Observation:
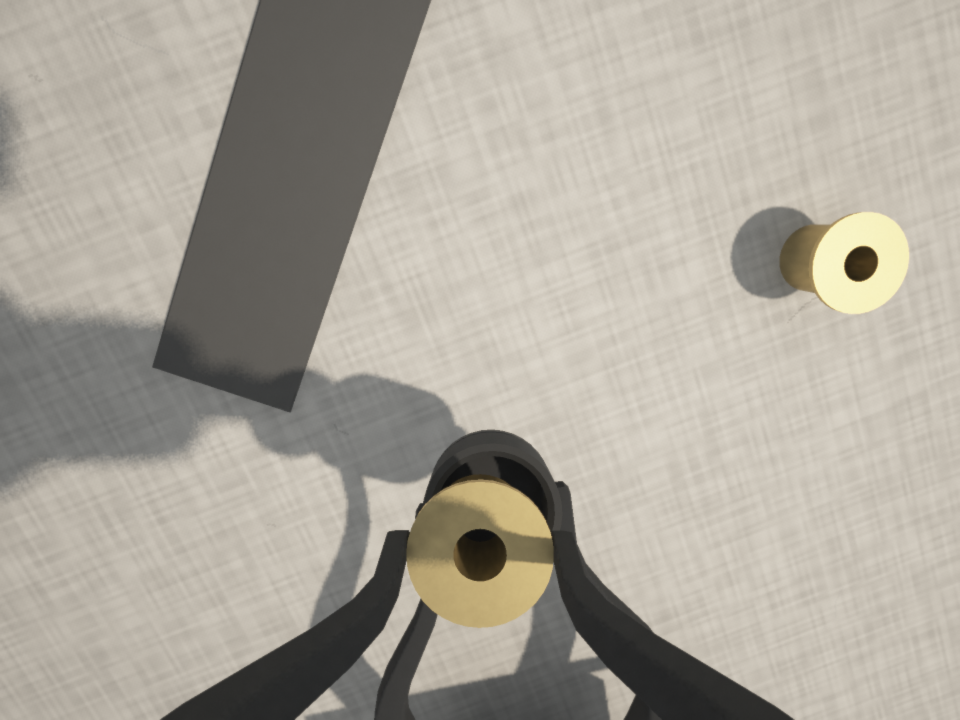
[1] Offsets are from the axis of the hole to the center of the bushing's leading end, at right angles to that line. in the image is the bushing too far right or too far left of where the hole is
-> too far left
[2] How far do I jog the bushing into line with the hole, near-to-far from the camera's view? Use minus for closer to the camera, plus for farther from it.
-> -1.4 mm
